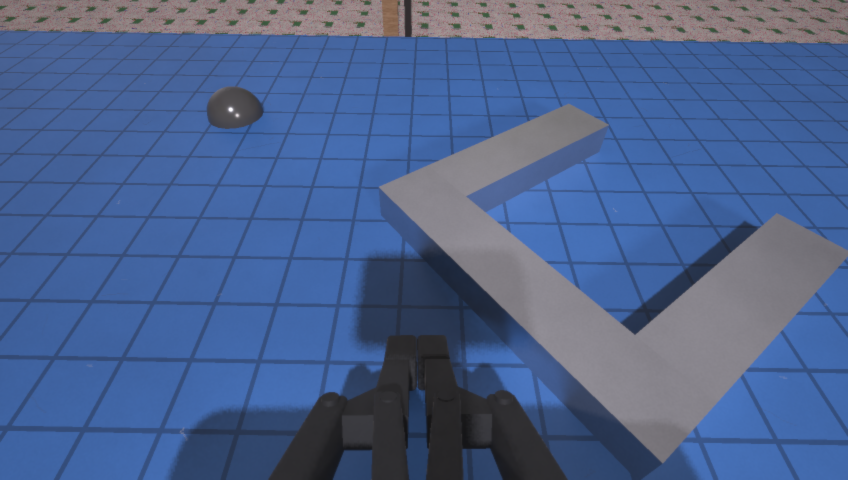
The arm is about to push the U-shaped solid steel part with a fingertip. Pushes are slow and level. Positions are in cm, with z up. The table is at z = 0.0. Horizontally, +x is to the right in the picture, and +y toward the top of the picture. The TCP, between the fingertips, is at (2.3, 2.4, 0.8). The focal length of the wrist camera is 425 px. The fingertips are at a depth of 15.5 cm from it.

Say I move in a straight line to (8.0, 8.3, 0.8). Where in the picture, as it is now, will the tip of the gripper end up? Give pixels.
(540, 236)

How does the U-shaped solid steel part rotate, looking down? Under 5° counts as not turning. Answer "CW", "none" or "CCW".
CW

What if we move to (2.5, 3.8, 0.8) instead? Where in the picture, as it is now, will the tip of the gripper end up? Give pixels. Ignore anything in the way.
(422, 319)

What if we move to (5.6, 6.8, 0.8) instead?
(493, 260)

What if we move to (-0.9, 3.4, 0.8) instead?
(331, 327)
